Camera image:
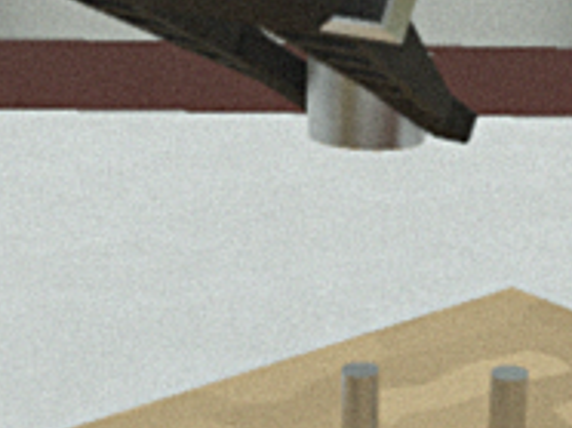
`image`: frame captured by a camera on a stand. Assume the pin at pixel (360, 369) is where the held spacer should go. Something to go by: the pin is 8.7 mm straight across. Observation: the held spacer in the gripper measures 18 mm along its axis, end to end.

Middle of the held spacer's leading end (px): (366, 137)
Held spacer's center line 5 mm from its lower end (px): (367, 114)
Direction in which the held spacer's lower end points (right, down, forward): [-0.05, 0.92, 0.39]
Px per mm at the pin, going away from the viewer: 1.8
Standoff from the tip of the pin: 49.5 mm
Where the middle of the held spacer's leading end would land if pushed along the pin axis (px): (366, 348)
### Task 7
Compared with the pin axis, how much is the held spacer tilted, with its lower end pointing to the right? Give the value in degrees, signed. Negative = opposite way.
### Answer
-2
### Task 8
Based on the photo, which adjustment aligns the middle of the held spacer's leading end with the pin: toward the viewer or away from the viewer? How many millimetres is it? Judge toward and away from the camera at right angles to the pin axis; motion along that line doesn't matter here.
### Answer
Toward, 12.1 mm
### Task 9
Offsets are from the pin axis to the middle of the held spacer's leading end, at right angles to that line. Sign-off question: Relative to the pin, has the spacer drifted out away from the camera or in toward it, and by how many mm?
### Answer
Out away from the camera, 12.1 mm
